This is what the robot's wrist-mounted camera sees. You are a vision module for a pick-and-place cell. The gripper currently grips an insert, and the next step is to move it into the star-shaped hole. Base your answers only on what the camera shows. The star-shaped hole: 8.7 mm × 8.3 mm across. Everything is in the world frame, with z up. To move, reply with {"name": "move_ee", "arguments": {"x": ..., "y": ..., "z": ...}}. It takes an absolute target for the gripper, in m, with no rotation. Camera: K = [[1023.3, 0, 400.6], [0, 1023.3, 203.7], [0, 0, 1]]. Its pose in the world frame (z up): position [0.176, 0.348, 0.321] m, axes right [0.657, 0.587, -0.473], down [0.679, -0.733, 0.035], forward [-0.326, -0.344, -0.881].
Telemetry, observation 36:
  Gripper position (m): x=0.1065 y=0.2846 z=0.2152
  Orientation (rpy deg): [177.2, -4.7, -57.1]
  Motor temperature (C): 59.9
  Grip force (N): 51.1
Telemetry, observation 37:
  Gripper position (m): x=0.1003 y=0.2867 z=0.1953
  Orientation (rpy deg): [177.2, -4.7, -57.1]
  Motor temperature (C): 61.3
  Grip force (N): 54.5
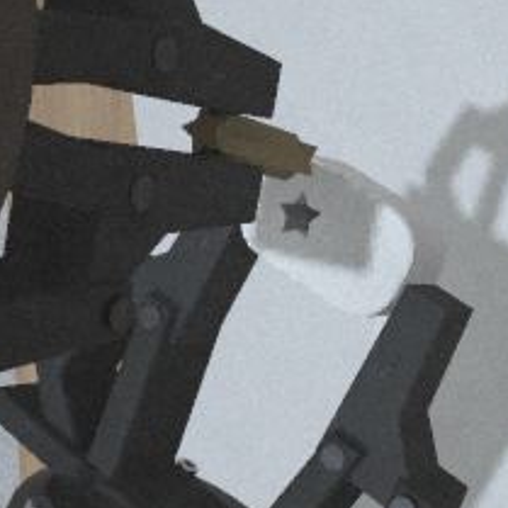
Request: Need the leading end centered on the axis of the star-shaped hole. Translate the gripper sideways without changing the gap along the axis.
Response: {"name": "move_ee", "arguments": {"x": 0.1056, "y": 0.2785, "z": 0.1964}}
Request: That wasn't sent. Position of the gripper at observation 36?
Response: x=0.1065 y=0.2846 z=0.2152
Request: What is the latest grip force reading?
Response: 54.5 N
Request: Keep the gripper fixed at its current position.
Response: {"name": "move_ee", "arguments": {"x": 0.1003, "y": 0.2867, "z": 0.1953}}
